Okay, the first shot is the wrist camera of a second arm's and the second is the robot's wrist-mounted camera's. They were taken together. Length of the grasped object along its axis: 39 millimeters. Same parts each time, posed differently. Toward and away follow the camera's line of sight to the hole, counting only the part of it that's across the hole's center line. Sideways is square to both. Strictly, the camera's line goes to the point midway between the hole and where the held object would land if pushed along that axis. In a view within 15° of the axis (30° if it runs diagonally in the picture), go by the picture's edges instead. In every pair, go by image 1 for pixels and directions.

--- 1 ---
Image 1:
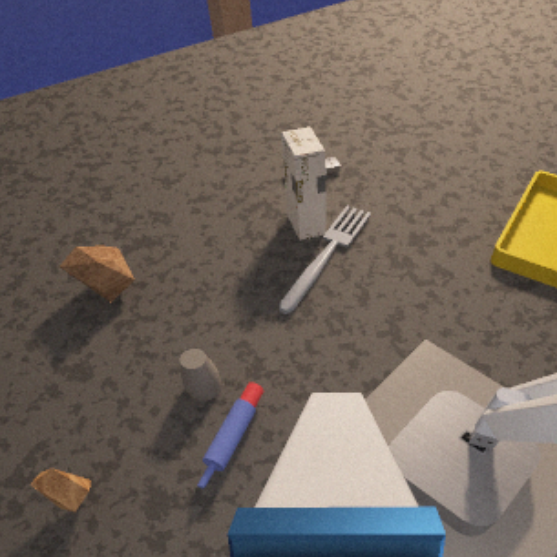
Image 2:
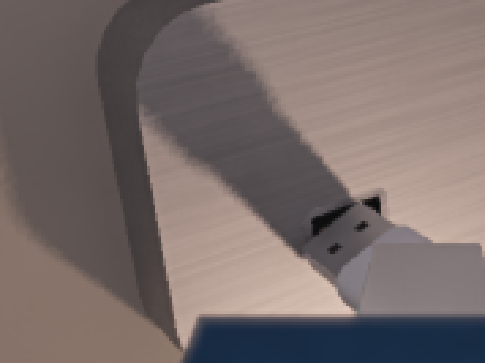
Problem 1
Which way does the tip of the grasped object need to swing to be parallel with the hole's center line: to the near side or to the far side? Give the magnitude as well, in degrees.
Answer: near side, 1 degree

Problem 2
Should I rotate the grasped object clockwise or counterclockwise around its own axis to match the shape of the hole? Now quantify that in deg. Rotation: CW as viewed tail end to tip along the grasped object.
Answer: clockwise, 23 degrees

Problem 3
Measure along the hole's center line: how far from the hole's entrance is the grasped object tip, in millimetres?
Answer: 1.0 mm

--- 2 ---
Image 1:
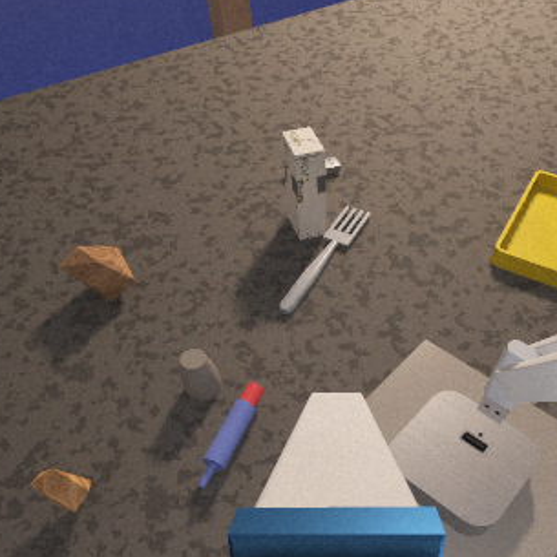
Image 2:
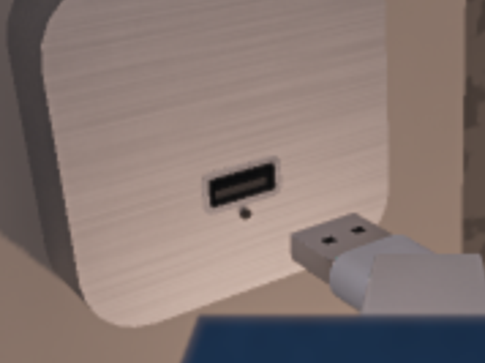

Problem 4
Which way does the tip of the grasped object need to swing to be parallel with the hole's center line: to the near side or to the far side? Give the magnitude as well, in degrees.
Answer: 0 degrees

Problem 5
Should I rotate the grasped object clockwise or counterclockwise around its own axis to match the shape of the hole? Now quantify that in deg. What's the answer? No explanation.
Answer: 0 degrees

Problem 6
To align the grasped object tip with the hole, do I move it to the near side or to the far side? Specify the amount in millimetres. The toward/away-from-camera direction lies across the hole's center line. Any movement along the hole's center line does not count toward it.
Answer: 0.0 mm

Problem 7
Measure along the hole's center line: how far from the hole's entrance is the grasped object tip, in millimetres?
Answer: 24.2 mm

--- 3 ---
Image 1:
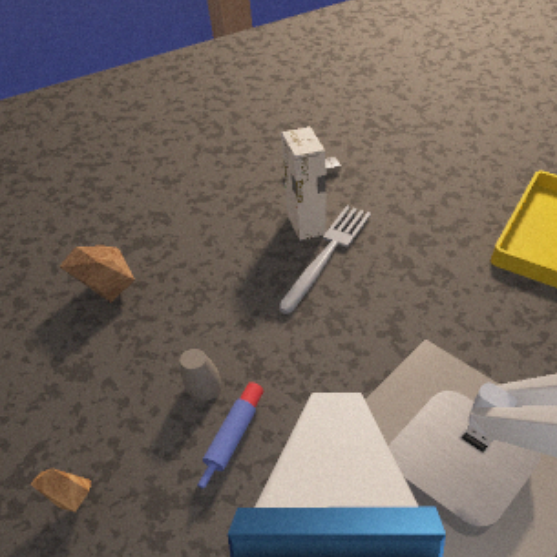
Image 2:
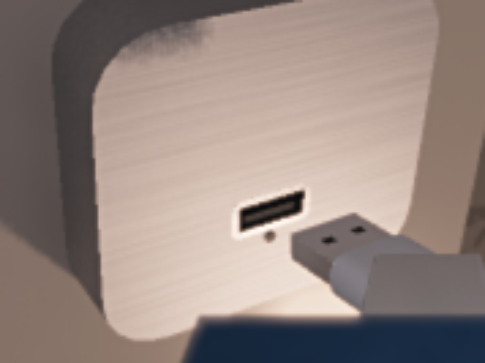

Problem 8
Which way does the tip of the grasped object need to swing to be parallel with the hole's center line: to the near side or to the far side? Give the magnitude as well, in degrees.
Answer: near side, 13 degrees

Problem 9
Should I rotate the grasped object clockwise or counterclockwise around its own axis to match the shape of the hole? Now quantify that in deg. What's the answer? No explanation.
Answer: 0 degrees

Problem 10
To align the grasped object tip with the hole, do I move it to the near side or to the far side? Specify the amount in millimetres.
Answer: far side, 7.5 mm

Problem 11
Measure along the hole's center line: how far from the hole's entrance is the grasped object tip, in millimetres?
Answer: 17.1 mm
